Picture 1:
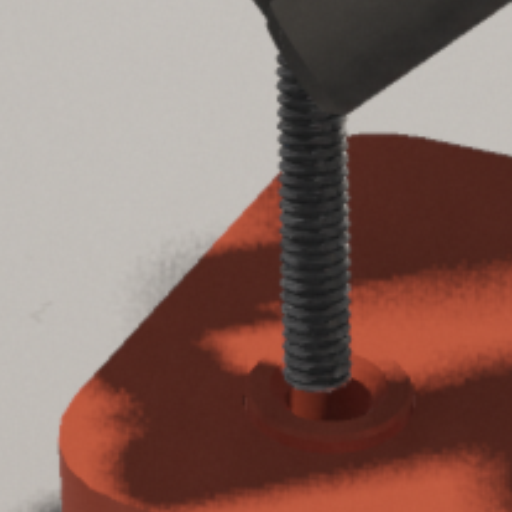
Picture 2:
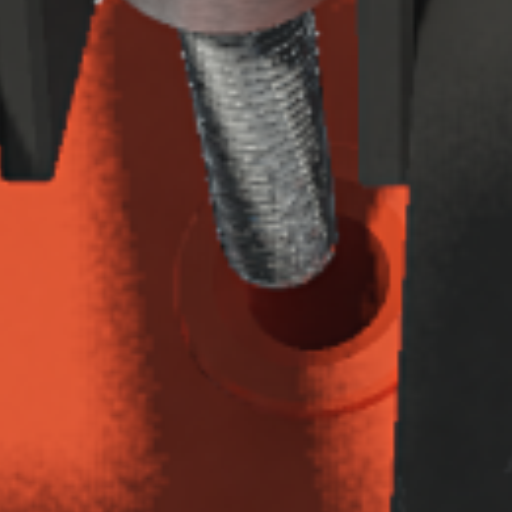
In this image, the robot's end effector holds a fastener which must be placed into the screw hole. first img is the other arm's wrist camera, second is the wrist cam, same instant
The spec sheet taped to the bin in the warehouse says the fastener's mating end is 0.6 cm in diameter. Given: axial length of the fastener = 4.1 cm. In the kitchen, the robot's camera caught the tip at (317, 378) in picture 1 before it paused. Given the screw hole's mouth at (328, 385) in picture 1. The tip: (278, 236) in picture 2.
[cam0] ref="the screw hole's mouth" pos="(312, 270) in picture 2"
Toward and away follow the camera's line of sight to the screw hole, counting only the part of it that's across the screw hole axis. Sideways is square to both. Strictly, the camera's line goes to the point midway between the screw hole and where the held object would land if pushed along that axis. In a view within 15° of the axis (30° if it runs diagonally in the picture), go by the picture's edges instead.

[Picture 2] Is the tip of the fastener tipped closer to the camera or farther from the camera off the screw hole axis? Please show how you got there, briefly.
Tip at (278, 236)
20 mm back along its center line: (253, 66)
If it were straight, that would be at (189, 67)
The difference has a component of 25.9 px closer to the camera
At about 19.86 px/mm, that's 25.9 / 19.86 = 1.3 mm
Its back end leans asin(1.3 / 20) = 4° that way, so its tip points farther from the camera
So: Farther
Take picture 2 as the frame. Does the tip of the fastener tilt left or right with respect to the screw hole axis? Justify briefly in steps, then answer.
Tip at (278, 236)
20 mm back along its center line: (253, 66)
If it were straight, that would be at (189, 67)
The difference has a component of 56.7 px right
At about 22.72 px/mm, that's 56.7 / 22.72 = 2.5 mm
Its back end leans asin(2.5 / 20) = 7° that way, so its tip points left
So: Left
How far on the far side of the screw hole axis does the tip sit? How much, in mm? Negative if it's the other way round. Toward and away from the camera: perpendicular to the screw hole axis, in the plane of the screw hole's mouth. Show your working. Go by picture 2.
Picture 2: tip at (278, 236), screw hole at (312, 270)
Picture 1: tip at (317, 378), screw hole at (328, 385)
Let g be the gap along the axis, d the offset away from picture 2's camera, and s the offset to the right in picture 2
s ≈ -0.7 mm
In picture 2 it looks 2.3 mm out along the axis: 0.41 g + 0.91 d + 0.01 s = 2.3
In picture 1 it looks 0.5 mm out along the axis: 0.82 g - 0.34 d + 0.46 s = 0.5
Solving: g = 1.7 mm, d = 1.8 mm
So: 1.8
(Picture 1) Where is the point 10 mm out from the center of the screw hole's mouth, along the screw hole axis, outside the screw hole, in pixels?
(329, 284)
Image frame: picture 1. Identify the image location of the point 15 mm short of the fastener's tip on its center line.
(314, 212)
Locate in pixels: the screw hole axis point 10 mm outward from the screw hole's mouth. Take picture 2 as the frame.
(273, 193)
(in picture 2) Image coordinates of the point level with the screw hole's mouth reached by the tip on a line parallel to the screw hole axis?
(285, 249)
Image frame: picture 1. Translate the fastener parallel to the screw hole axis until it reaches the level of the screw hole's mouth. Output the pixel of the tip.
(317, 395)
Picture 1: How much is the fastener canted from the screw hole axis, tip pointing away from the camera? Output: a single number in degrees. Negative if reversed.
-8
